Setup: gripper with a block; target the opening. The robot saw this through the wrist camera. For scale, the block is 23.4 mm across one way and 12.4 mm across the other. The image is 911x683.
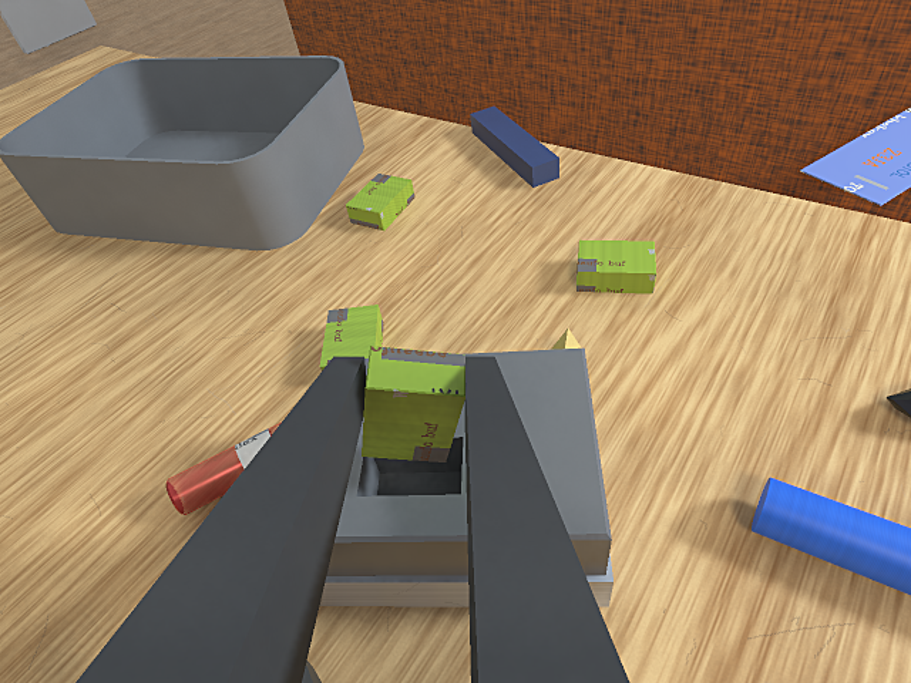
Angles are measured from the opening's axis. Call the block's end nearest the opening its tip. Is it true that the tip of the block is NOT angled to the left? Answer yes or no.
no

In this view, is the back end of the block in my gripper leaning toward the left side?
No

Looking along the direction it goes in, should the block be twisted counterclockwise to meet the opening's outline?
No.

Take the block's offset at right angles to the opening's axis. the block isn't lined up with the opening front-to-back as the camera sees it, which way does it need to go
forward, toward the camera

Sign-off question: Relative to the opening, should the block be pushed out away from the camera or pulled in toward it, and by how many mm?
In toward the camera, 1.9 mm

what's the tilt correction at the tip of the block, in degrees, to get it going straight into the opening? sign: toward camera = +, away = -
+10°

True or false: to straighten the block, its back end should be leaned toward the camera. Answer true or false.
false

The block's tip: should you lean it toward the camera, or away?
toward
